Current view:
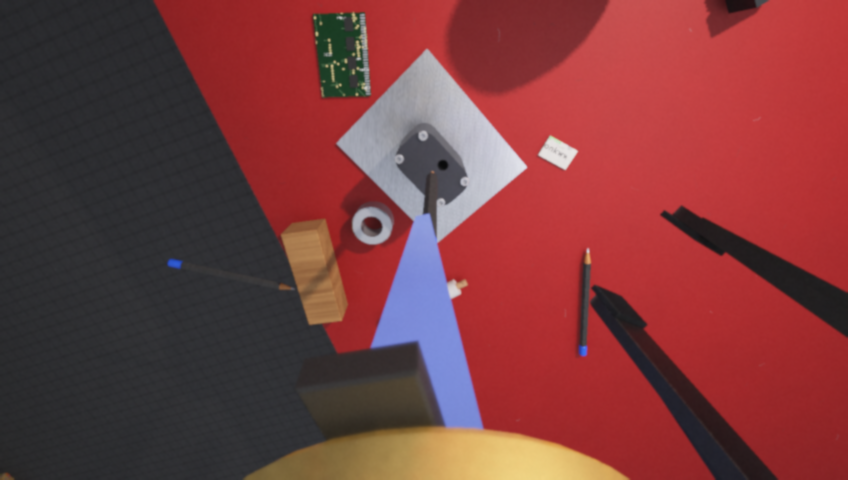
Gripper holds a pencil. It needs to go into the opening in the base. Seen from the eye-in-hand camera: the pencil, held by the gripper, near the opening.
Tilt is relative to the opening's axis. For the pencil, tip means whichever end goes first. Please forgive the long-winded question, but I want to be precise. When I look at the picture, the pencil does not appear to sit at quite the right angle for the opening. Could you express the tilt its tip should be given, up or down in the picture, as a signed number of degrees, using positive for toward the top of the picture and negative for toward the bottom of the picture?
-2°

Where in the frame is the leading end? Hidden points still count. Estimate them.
[432, 171]

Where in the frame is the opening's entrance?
[442, 165]

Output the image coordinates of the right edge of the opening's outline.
[448, 165]

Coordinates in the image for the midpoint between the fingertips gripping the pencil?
[428, 234]

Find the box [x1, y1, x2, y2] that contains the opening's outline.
[437, 159, 448, 170]

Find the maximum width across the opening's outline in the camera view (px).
11

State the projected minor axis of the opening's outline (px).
11

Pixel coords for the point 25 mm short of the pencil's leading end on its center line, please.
[431, 181]

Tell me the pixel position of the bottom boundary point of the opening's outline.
[442, 170]

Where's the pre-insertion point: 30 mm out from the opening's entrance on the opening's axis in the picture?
[443, 174]

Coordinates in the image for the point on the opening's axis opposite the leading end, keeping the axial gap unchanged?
[443, 170]

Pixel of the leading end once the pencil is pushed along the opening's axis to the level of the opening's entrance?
[432, 166]

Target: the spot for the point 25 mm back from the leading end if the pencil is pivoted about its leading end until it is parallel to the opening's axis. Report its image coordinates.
[432, 180]
